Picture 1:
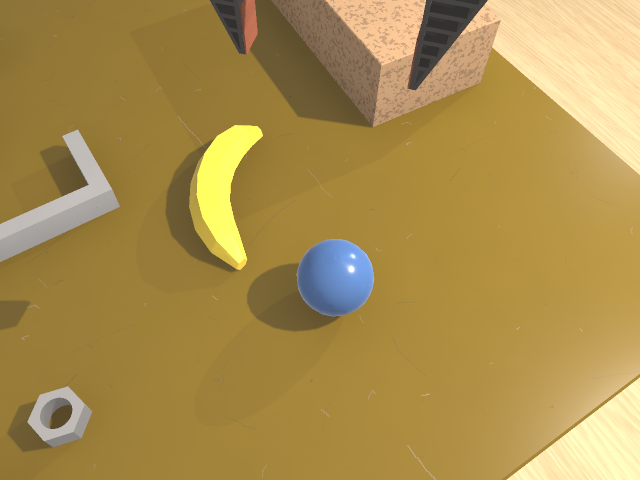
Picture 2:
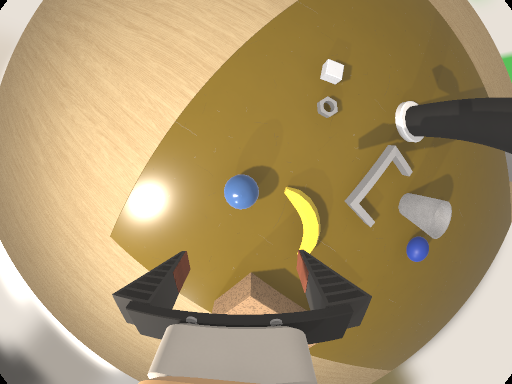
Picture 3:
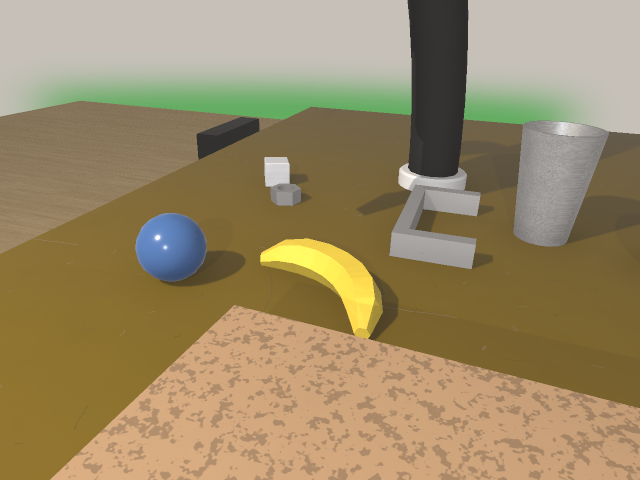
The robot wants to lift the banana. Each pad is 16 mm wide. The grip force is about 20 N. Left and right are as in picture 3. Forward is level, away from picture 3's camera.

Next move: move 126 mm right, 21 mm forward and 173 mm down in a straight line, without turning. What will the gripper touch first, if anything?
Nothing
